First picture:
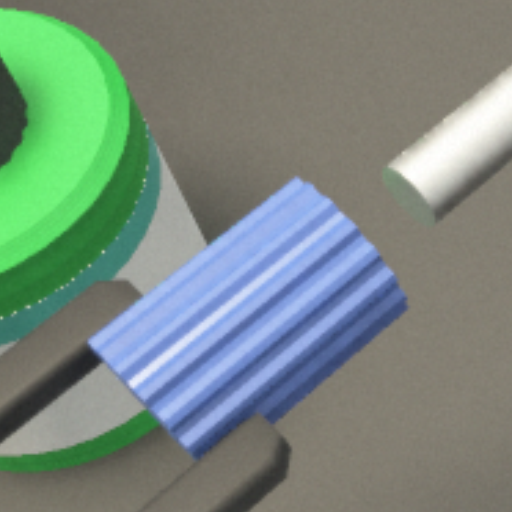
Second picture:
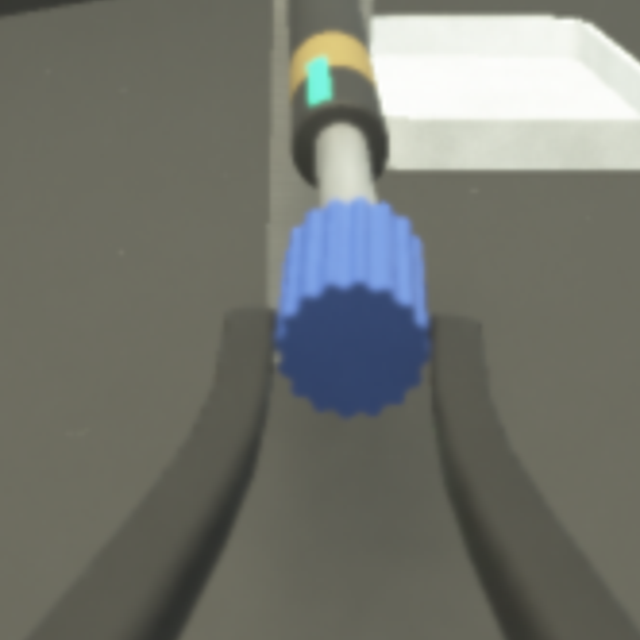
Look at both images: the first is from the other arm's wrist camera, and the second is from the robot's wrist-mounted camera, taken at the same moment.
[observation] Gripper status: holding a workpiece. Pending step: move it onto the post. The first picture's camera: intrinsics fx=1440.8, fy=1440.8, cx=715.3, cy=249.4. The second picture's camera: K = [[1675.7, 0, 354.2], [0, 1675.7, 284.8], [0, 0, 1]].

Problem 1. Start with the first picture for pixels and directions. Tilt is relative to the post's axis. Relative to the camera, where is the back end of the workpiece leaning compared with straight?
Away from the camera
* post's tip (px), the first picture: (408,197)
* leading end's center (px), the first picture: (350,245)
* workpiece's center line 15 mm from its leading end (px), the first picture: (223,349)
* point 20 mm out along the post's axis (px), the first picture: (245,330)
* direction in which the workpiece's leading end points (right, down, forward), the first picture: [0.68, -0.64, 0.36]
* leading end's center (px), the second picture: (354,260)
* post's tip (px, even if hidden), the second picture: (351,239)
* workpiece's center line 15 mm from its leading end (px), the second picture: (353,317)
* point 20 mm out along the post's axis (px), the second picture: (359,300)
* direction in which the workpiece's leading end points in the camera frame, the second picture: [0.01, -0.42, 0.91]
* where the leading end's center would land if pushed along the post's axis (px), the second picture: (351,239)
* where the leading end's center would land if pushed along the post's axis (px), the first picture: (408,197)
